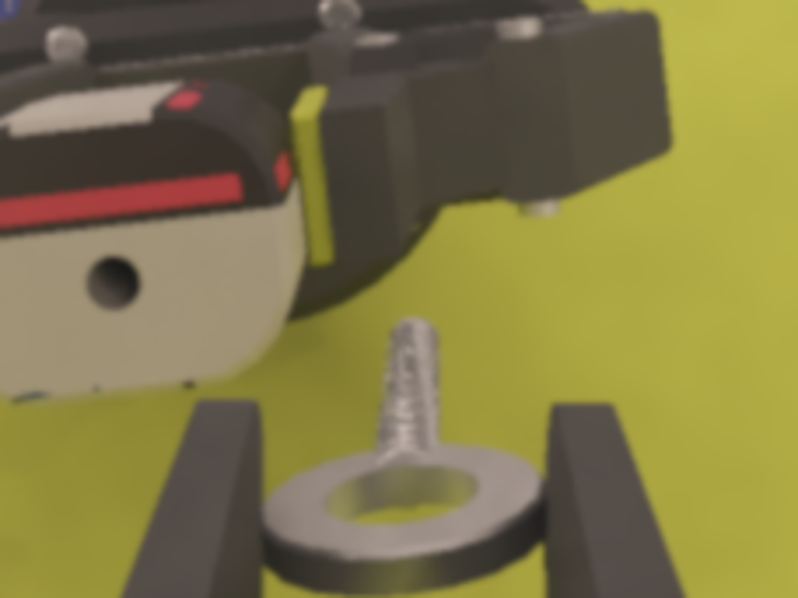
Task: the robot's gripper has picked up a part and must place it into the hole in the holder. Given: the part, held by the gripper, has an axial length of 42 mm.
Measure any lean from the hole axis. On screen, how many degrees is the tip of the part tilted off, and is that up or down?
2°, up

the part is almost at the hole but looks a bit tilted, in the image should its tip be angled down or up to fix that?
its tip should be angled down.

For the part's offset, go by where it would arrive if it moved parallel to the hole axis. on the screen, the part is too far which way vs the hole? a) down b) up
a

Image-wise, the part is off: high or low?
Low

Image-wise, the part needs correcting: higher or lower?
Higher

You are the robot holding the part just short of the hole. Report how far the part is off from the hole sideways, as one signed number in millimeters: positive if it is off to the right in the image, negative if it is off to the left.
+23 mm

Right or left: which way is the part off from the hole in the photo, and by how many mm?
Right, 23 mm
